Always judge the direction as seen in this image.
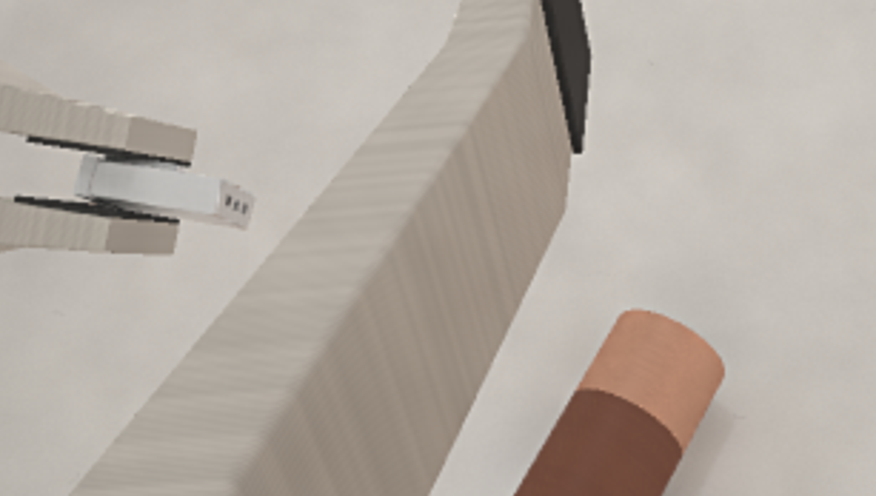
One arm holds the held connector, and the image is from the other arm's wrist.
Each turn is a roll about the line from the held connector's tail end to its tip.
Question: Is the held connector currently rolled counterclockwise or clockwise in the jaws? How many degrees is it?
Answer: 9 degrees clockwise
